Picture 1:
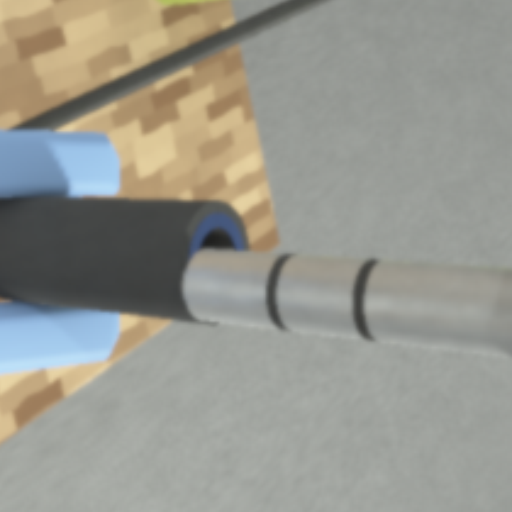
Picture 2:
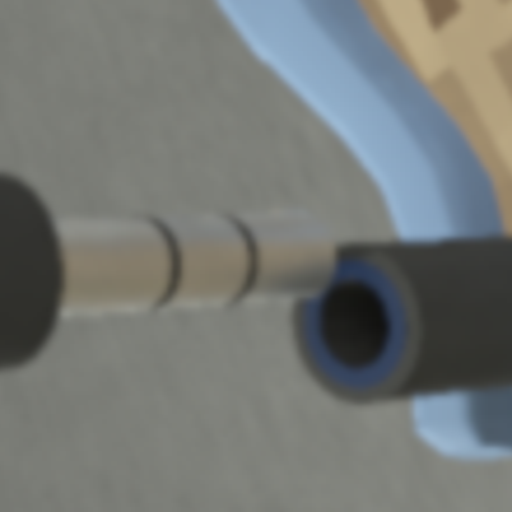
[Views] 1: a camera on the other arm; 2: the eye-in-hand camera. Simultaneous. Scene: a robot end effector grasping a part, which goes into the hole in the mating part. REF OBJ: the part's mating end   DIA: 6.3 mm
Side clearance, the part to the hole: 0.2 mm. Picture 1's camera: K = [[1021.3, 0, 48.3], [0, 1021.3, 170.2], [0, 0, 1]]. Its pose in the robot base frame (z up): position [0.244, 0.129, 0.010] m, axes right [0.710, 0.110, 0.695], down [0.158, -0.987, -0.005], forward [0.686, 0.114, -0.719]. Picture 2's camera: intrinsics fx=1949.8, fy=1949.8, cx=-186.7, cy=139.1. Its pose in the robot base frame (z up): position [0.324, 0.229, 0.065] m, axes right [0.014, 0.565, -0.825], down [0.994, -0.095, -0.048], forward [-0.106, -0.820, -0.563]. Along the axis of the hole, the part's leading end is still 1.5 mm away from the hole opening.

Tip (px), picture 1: (196, 283)
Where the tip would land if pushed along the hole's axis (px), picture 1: (182, 282)
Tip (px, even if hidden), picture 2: (310, 254)
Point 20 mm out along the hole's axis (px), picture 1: (425, 277)
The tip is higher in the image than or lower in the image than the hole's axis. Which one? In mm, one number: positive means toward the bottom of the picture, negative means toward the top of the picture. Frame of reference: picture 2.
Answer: -5.2
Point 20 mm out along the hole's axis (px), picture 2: (155, 340)
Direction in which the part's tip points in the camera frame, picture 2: [0.82, 0.00, 0.57]
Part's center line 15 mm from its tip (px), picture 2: (164, 262)
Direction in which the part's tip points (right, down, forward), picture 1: [-0.73, 0.00, 0.68]
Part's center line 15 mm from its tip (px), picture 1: (353, 297)
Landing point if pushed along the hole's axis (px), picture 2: (323, 254)
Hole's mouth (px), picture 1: (217, 262)
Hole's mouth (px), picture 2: (353, 323)
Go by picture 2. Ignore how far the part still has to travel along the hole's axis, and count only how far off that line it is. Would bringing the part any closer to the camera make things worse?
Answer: No
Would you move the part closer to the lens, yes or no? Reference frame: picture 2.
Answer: Yes
